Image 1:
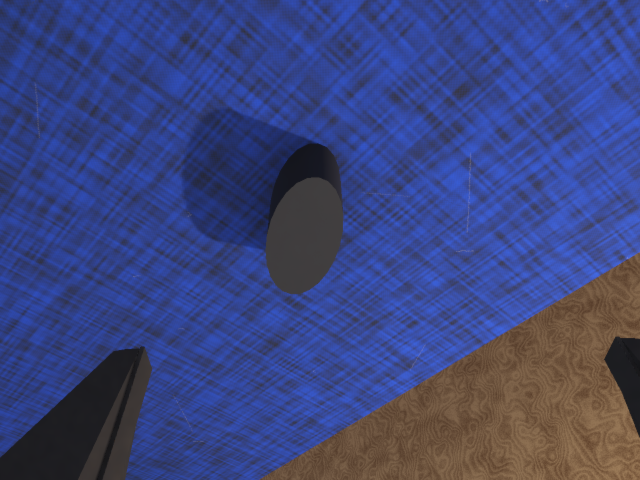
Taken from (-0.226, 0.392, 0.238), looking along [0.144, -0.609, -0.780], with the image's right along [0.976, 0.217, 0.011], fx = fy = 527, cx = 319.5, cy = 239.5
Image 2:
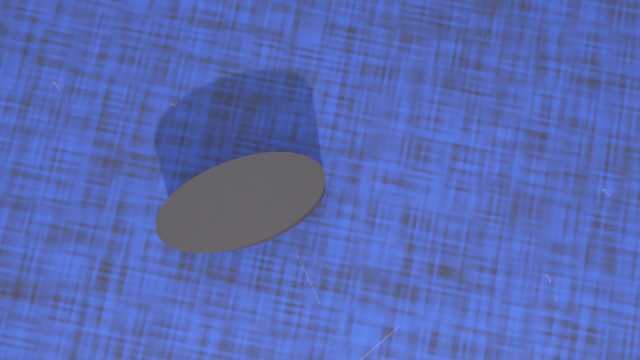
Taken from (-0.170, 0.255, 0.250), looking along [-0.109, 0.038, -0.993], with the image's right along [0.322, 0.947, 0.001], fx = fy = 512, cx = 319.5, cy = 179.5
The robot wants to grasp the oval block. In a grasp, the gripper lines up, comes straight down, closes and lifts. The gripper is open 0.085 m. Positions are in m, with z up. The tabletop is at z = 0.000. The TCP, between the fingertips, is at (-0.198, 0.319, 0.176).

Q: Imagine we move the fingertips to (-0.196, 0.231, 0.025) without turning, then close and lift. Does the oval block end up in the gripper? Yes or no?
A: Yes

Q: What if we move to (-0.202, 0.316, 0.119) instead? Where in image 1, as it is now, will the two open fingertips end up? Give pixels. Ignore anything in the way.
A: (184, 196) and (499, 189)
